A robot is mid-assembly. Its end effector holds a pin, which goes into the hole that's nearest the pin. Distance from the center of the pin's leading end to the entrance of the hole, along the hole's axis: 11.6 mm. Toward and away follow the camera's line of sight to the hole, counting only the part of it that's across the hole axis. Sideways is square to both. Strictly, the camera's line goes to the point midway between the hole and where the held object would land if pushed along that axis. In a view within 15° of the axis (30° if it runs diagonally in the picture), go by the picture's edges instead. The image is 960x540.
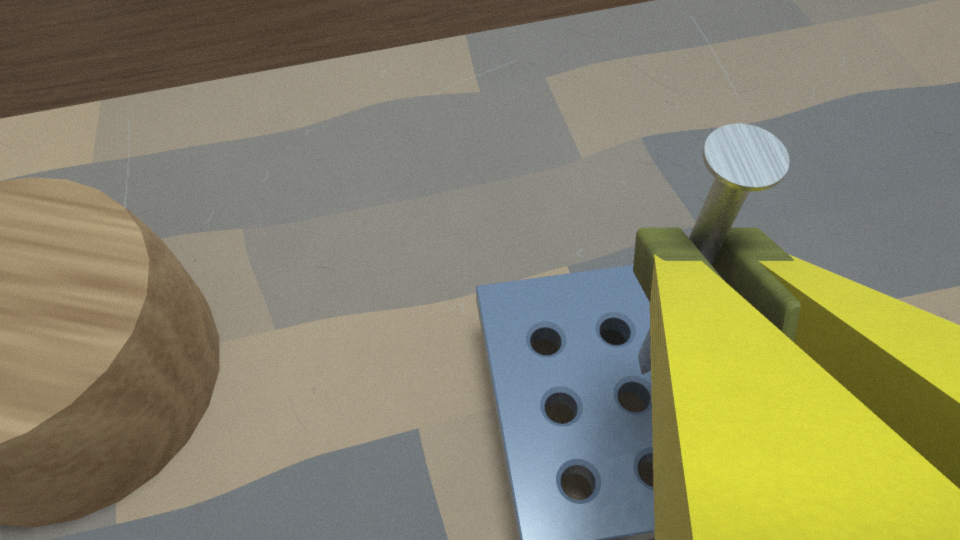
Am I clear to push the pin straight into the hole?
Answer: Yes. It's lined up and straight, so slide it straight in.
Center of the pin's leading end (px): (642, 372)
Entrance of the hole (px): (634, 395)
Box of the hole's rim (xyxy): [618, 379, 651, 410]
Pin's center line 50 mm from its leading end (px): (700, 251)
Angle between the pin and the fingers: 54 degrees
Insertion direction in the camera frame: [0.01, 0.53, 0.84]
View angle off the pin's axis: 27 degrees
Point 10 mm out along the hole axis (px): (642, 378)
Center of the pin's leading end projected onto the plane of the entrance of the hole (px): (633, 392)
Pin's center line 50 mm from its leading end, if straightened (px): (698, 251)
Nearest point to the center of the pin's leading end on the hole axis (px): (643, 375)
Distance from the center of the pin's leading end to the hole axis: 0.7 mm
